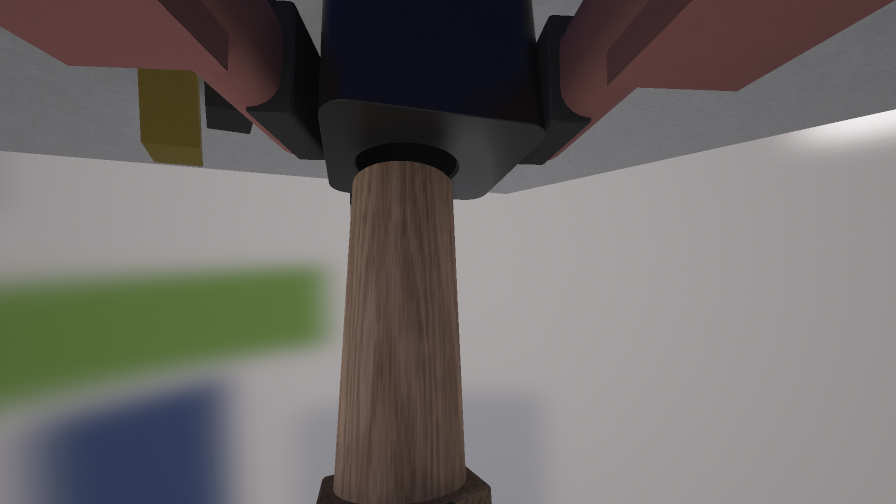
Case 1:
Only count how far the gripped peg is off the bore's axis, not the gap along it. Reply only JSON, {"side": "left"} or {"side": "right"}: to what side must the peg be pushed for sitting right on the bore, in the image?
{"side": "right"}
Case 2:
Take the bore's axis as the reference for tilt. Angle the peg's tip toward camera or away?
toward
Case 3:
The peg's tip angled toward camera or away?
away
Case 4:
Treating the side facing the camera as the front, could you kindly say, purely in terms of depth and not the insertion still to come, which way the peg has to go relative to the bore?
Toward the back
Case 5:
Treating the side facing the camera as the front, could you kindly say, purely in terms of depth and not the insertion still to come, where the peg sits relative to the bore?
In front of it
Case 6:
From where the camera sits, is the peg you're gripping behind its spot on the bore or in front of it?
In front
